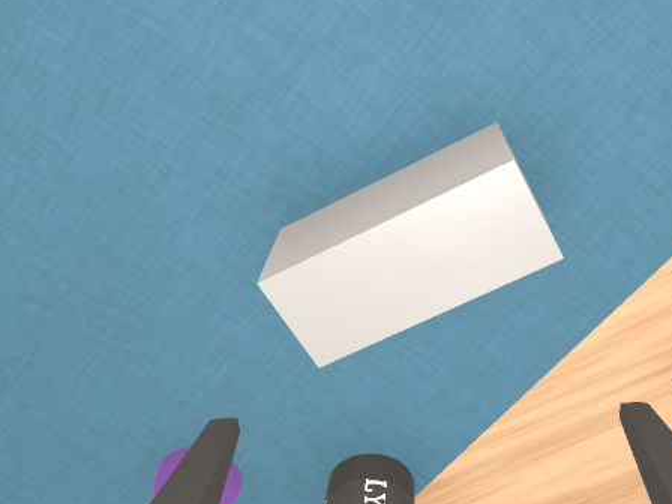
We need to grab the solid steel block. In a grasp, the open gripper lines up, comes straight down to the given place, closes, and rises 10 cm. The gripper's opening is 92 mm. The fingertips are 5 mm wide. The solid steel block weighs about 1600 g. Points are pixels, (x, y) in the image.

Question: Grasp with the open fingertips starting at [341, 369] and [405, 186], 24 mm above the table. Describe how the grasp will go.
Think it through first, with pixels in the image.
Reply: Way in: a finger hits the solid steel block at [411, 209].
Answer: A finger hits the solid steel block on the way in.
